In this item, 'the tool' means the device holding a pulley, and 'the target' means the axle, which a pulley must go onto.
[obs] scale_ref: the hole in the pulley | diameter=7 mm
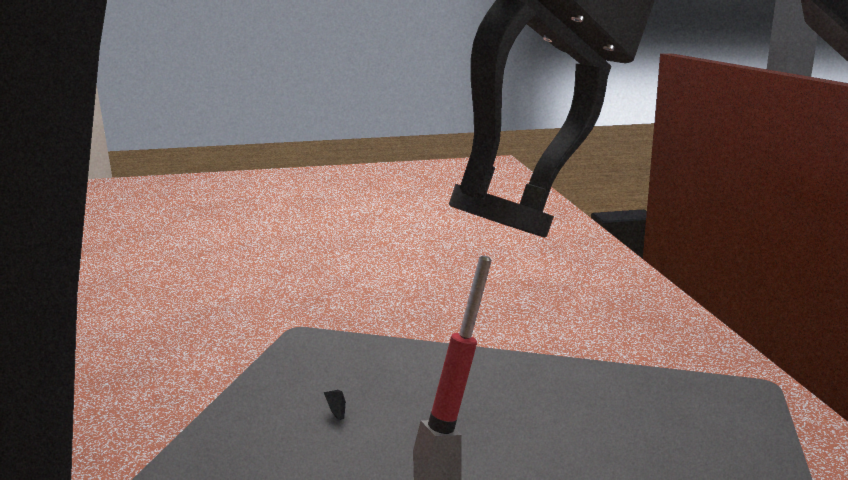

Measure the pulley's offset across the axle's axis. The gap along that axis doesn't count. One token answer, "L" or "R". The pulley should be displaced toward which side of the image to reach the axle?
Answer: L

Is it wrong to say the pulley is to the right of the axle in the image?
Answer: No

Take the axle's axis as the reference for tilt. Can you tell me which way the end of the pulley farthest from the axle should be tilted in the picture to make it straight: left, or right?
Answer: Left

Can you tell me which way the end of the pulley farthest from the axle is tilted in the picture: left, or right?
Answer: Right

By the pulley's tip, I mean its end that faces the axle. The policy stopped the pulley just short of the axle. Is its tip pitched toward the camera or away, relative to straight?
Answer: Its tip is pitched toward the camera.

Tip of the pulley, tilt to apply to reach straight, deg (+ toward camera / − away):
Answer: -7.5°

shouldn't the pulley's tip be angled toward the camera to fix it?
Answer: no
